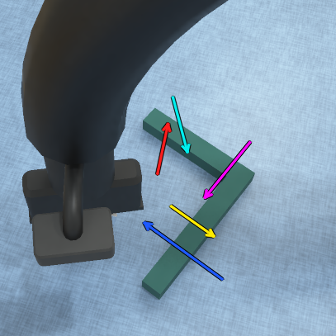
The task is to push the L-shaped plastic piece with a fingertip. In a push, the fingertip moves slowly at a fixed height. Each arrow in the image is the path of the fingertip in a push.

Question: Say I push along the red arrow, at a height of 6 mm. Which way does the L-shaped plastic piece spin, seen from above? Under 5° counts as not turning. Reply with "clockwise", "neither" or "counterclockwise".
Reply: clockwise
